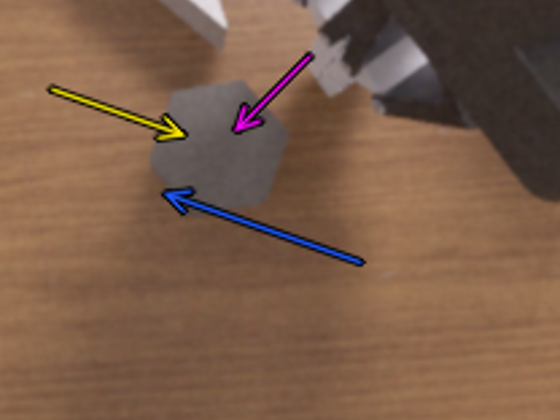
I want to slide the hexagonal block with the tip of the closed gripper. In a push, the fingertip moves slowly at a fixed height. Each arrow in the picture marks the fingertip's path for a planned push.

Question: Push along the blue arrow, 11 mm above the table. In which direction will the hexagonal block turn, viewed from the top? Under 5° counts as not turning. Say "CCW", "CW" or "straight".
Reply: CW
